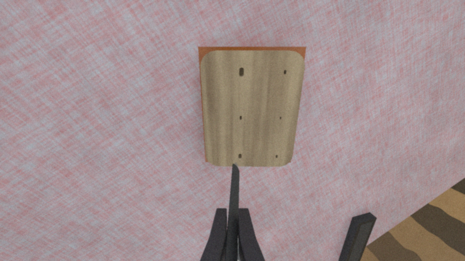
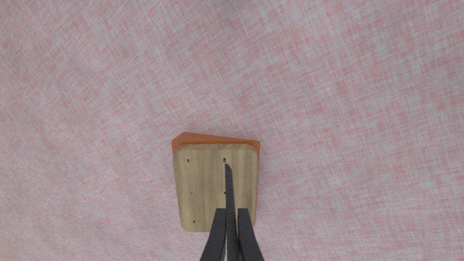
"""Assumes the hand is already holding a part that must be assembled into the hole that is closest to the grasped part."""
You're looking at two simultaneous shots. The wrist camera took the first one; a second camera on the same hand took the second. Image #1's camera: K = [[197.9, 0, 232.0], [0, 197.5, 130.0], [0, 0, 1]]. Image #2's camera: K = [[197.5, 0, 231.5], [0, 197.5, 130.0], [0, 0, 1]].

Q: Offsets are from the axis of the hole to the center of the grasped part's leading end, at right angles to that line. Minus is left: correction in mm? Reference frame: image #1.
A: 3.1 mm

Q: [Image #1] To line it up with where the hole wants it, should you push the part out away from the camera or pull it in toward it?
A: Pull in

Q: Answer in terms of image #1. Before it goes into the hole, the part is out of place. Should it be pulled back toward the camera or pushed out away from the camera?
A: Pulled back

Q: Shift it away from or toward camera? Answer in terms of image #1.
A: Toward

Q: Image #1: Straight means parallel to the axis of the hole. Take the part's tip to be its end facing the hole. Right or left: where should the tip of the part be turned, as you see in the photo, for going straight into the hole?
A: left

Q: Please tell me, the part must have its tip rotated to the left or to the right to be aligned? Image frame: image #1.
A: To the left.
